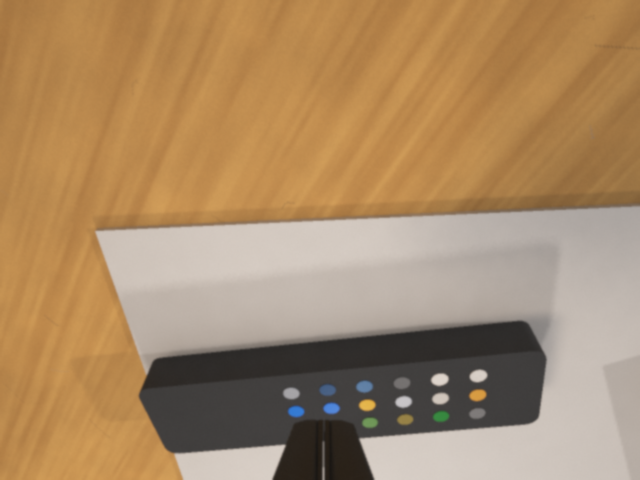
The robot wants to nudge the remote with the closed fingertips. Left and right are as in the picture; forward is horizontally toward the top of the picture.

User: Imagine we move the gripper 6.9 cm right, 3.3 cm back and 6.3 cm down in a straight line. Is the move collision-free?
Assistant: No.
